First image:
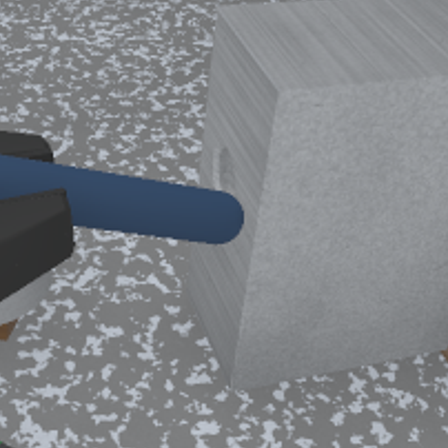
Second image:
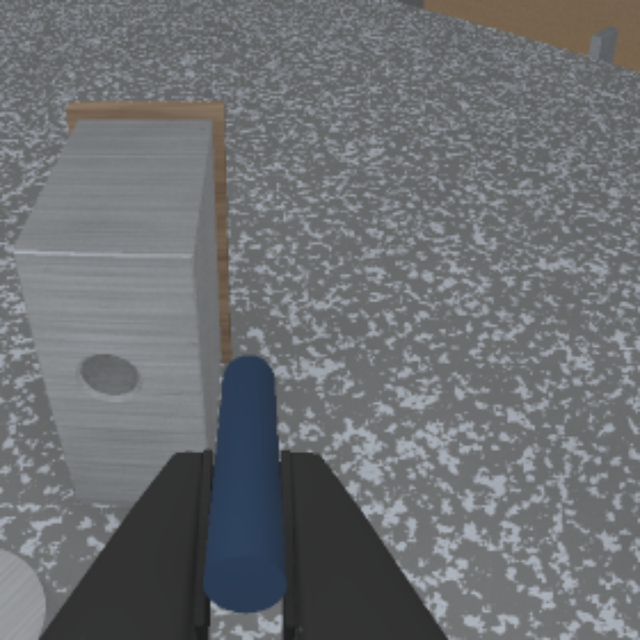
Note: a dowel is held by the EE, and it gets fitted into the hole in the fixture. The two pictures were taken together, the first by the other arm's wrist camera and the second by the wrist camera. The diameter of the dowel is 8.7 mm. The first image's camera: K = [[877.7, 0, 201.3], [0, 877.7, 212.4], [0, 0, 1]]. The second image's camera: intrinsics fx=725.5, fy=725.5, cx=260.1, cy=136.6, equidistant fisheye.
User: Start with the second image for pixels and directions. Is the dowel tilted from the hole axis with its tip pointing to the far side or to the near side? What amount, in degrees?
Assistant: 19 degrees to the far side
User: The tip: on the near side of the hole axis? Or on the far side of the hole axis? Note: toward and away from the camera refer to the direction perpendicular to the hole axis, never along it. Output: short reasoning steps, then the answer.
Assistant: The second image: tip at (249, 369), hole at (108, 378)
The first image: tip at (239, 221), hole at (223, 176)
Let g be the gap along the axis, d the offset away from the second image's camera, and s the offset to the right in the second image
s ≈ 24.8 mm
In the second image it looks -6.8 mm out along the axis: 0.73 g + 0.68 d - 0.08 s = -6.8
In the first image it looks 7.5 mm across the axis (down is positive): 0.68 d + 0.73 s = 7.5
Solving: g = 7.9 mm, d = -15.6 mm
Answer: Near side
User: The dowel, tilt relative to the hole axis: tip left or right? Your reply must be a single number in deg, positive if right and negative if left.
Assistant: 3
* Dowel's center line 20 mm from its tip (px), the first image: (128, 204)
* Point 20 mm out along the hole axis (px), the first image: (124, 188)
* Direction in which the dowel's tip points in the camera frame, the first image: [0.87, 0.13, 0.48]
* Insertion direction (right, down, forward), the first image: [0.95, -0.13, 0.30]
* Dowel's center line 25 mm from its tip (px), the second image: (247, 446)
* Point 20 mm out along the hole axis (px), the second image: (90, 459)
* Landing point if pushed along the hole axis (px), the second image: (249, 338)
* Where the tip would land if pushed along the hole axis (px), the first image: (284, 214)
